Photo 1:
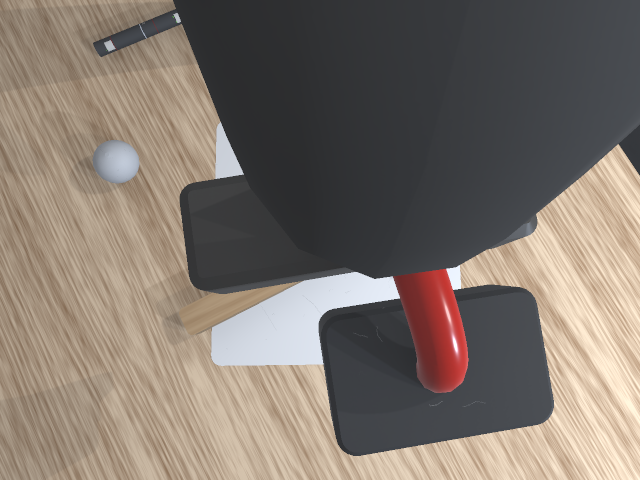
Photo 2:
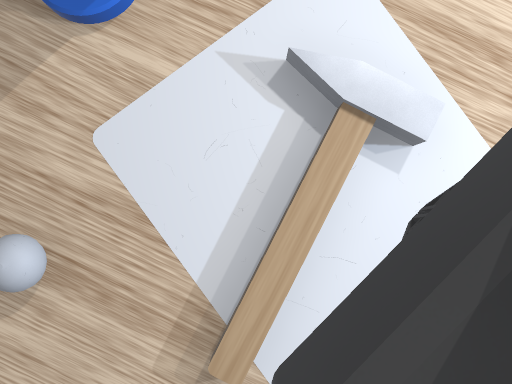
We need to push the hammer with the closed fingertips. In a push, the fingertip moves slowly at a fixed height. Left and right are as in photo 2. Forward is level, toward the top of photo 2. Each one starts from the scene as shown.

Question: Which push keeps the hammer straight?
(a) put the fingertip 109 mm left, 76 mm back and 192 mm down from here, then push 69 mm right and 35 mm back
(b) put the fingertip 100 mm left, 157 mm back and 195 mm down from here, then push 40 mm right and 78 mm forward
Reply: (b)

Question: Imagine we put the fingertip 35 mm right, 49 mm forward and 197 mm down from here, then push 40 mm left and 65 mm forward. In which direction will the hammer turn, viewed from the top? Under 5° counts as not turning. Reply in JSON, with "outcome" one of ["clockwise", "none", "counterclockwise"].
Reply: {"outcome": "clockwise"}

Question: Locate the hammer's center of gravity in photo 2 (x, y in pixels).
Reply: [362, 112]

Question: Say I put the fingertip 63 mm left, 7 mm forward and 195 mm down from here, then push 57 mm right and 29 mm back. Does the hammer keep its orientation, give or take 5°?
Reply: No

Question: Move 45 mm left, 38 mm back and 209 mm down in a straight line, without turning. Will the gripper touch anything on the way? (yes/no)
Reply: yes

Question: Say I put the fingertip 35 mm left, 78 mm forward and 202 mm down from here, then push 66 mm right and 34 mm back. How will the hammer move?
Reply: It slides, and turns counterclockwise by about 40° (seen from above).

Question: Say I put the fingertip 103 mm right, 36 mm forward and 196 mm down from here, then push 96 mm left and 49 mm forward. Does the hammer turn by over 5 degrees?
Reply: No.

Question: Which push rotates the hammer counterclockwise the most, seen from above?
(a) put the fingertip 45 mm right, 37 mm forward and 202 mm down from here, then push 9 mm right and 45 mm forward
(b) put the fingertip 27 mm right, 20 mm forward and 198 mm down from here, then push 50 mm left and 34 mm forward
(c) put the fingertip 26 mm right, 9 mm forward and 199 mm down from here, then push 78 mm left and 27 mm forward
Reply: (a)
